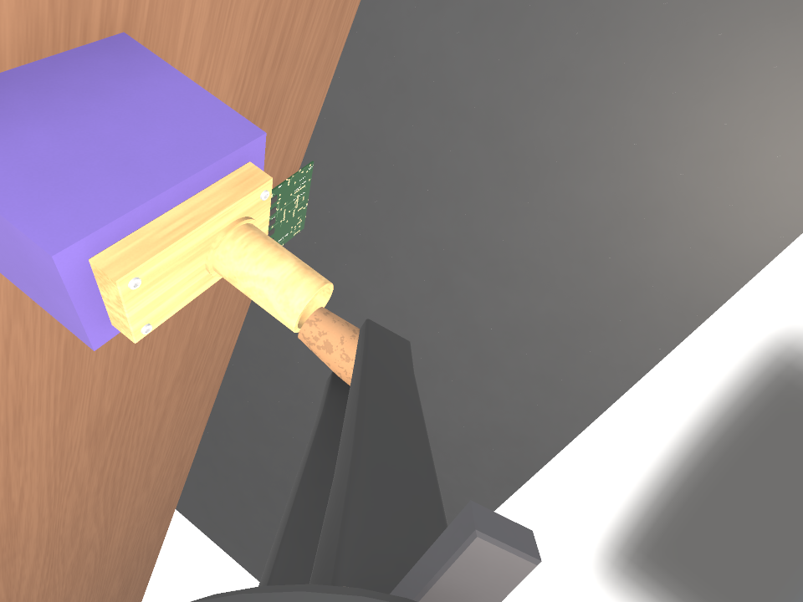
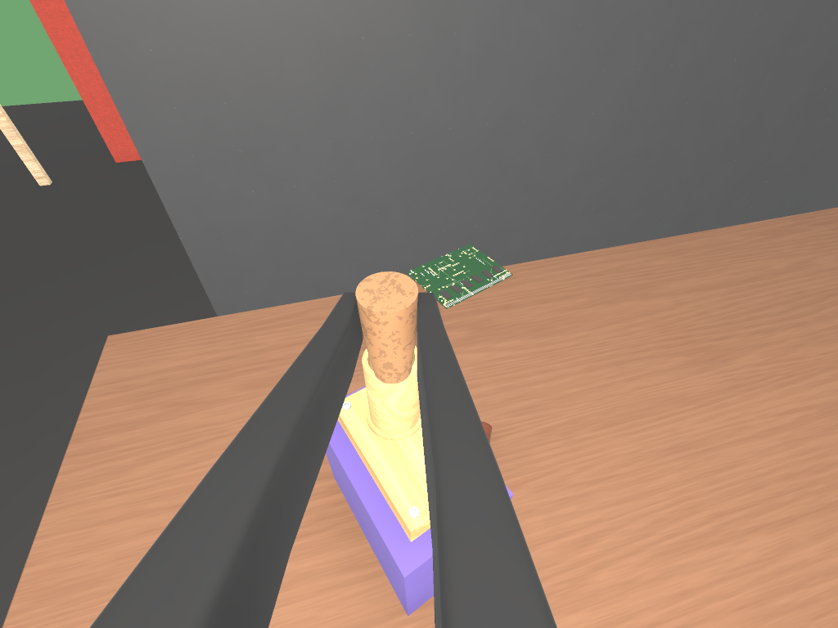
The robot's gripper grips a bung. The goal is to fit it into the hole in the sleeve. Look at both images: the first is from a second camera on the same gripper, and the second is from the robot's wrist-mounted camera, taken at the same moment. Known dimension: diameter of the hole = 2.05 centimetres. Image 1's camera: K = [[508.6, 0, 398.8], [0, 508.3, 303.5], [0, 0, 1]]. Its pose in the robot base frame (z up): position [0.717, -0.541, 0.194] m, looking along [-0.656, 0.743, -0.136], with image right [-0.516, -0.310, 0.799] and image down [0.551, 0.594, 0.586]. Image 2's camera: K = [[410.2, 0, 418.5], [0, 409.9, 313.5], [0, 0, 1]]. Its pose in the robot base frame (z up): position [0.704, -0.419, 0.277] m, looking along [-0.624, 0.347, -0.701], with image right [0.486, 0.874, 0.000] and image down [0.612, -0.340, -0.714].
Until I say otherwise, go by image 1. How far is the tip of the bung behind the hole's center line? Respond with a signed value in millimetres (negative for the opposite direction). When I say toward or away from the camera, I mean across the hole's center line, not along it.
-8
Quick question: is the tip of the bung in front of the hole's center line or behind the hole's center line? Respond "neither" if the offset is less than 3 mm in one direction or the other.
In front
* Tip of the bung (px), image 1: [310, 322]
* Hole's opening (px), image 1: [314, 308]
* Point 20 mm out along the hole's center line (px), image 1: [352, 337]
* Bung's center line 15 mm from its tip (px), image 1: [340, 345]
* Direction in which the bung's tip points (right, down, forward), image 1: [-0.80, -0.59, 0.14]
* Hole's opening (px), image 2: [391, 357]
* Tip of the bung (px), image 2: [392, 368]
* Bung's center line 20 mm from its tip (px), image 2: [390, 335]
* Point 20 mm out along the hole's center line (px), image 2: [388, 325]
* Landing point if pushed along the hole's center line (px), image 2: [393, 375]
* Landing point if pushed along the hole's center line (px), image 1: [301, 315]
